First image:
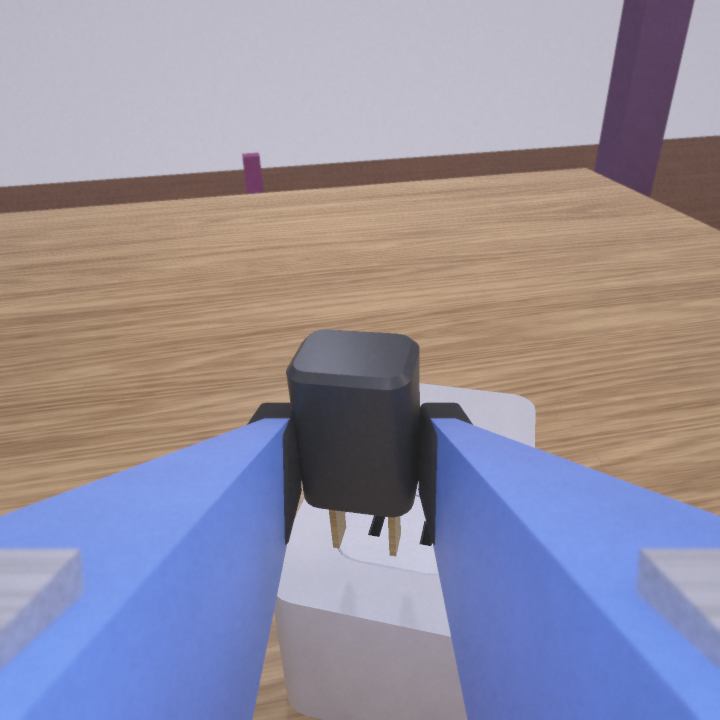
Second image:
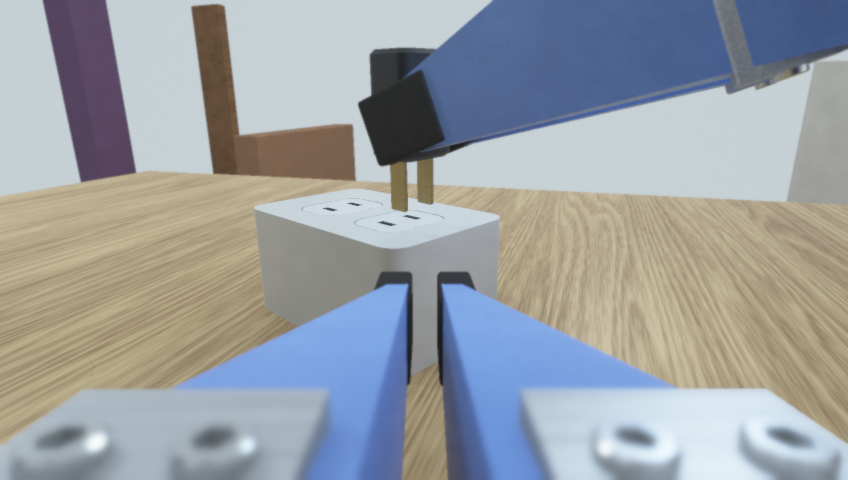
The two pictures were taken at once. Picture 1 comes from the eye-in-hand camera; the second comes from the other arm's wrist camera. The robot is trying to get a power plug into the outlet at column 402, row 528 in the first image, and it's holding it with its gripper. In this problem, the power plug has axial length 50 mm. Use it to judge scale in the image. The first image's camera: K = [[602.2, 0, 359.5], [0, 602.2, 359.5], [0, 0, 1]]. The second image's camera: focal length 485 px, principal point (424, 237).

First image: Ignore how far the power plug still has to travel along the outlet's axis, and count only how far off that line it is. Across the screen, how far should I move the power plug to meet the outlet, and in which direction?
8 mm to the right
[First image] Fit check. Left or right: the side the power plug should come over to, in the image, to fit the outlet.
Right
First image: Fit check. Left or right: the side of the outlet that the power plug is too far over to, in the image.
Left
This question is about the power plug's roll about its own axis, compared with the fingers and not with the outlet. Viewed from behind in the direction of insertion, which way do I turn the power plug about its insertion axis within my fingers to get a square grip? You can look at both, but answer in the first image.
Anticlockwise
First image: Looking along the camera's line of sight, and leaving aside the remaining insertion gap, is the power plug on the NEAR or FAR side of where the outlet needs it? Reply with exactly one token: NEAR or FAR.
NEAR
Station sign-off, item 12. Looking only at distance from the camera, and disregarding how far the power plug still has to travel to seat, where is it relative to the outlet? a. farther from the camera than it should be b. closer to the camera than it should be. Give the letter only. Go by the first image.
b
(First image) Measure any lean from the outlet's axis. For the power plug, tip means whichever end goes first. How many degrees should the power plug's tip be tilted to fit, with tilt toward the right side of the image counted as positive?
-2°
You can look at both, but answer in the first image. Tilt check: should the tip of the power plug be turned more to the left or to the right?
left
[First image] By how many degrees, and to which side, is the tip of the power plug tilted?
2° to the right
